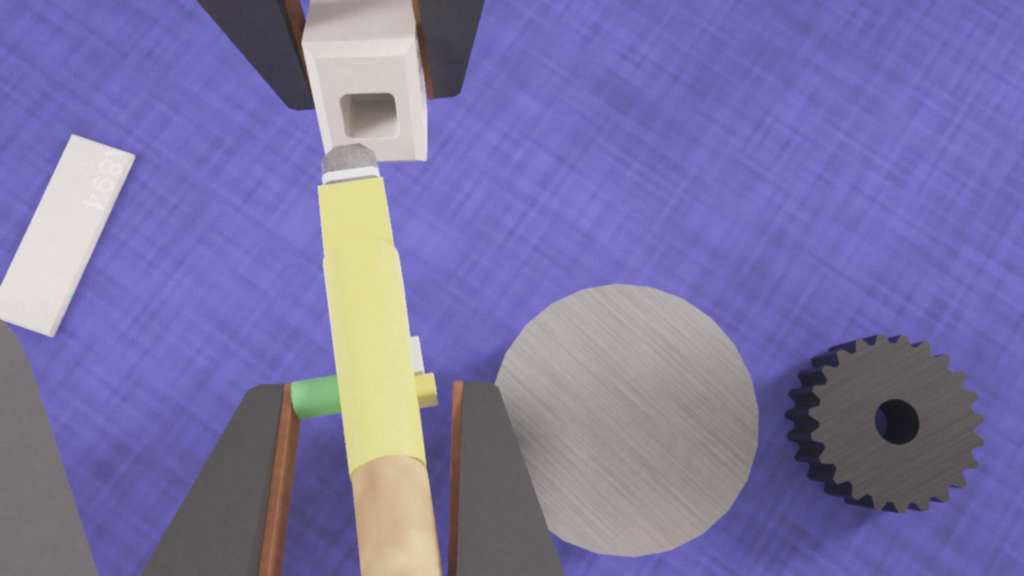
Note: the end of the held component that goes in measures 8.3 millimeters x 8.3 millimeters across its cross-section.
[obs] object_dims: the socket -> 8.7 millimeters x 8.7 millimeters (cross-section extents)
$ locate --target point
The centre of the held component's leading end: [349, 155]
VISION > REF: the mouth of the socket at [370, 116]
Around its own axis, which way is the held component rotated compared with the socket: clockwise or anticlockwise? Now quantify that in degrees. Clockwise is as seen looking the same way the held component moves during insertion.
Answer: 0°

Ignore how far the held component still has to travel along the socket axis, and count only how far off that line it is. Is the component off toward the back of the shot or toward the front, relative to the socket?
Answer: Toward the back

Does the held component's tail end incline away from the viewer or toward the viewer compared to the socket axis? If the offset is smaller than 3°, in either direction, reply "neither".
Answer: away

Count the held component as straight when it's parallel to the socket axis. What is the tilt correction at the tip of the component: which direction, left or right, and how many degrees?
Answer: Right, 9°

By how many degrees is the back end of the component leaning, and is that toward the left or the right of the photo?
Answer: 9°, toward the right.

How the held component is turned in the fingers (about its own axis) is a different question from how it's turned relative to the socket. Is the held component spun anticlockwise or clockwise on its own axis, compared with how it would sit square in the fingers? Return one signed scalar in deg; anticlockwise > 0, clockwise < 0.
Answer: -1
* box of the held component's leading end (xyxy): [331, 142, 366, 168]
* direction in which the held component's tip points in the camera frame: [-0.20, -0.80, 0.56]
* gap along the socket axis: 7.0 mm
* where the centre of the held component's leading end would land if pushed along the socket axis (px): [352, 128]
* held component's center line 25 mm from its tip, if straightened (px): [336, 269]
